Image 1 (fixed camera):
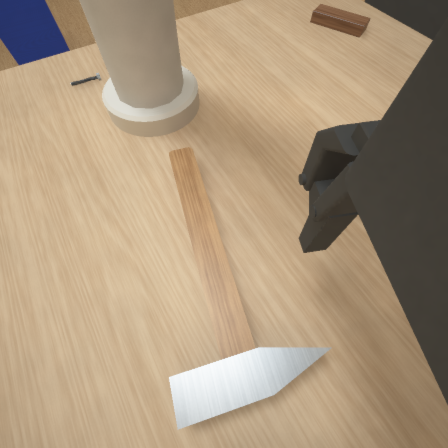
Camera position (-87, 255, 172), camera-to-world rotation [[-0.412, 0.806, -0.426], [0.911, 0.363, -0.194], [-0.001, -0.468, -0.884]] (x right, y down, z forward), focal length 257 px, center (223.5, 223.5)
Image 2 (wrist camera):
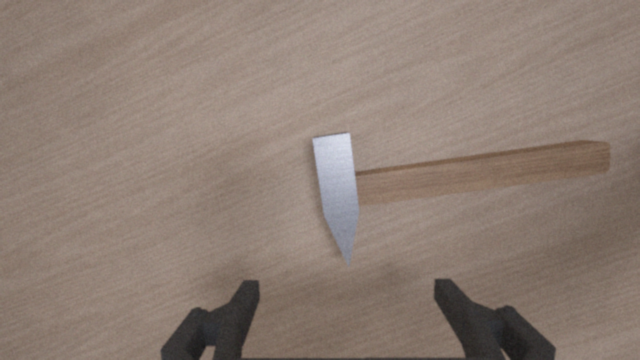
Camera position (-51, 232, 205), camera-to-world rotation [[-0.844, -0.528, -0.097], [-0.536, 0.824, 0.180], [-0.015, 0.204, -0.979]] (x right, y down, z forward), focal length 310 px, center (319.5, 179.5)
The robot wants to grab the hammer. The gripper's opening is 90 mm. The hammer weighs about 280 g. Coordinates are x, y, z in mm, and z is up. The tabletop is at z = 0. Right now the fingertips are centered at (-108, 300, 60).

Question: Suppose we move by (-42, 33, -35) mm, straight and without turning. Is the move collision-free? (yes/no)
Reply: yes

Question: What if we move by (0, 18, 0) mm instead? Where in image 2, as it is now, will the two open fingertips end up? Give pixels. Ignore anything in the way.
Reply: (242, 316) and (413, 315)

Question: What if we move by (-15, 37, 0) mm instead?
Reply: (249, 355) and (415, 355)
